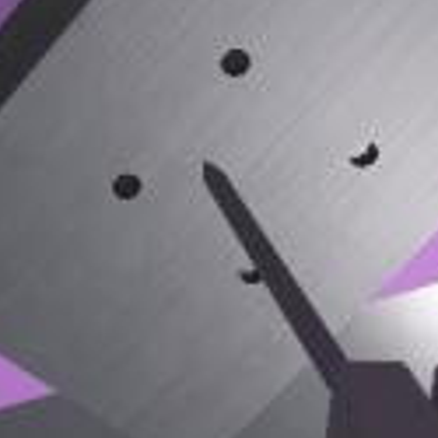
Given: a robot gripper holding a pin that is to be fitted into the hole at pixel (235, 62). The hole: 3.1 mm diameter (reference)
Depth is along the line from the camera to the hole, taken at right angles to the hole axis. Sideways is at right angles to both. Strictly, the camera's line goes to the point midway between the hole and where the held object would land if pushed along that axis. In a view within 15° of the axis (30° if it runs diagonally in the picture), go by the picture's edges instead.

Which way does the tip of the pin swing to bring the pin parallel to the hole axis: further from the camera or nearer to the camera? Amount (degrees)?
4 degrees nearer
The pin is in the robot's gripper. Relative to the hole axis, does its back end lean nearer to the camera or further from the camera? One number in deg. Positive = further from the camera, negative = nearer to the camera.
-4
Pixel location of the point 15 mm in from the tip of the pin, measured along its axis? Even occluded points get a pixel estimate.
(264, 256)
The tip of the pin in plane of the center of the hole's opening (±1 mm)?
no
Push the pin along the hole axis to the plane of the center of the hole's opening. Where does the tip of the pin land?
(171, 101)
